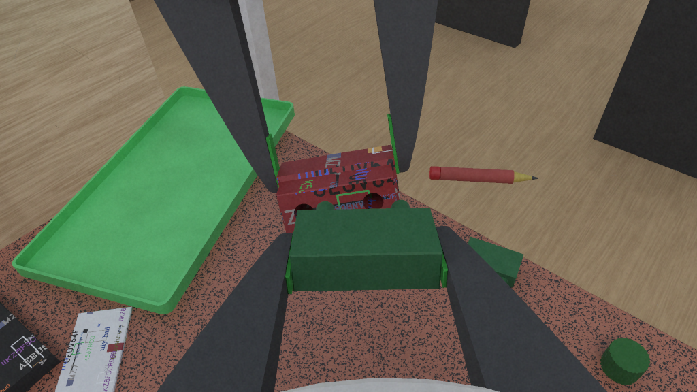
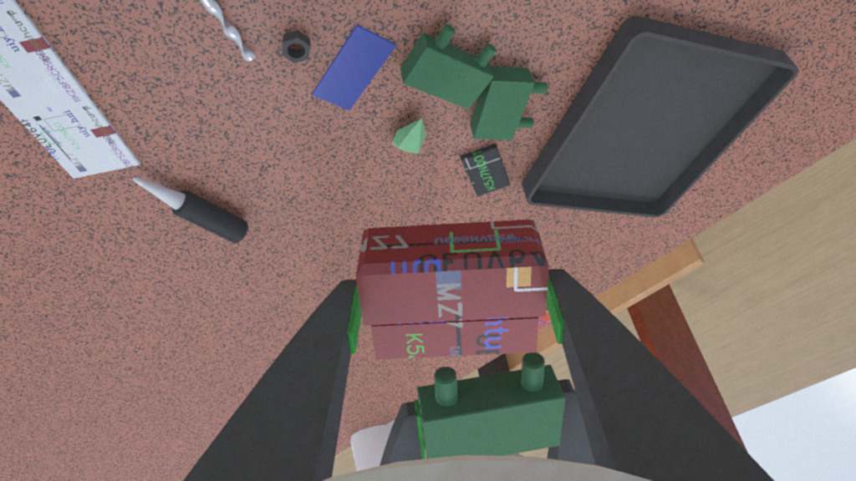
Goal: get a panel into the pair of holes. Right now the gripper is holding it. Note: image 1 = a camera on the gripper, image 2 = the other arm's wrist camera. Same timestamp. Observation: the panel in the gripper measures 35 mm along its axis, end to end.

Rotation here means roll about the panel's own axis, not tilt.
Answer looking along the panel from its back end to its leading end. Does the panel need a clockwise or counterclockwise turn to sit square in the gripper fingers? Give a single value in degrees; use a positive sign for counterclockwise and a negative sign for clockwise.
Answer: 2
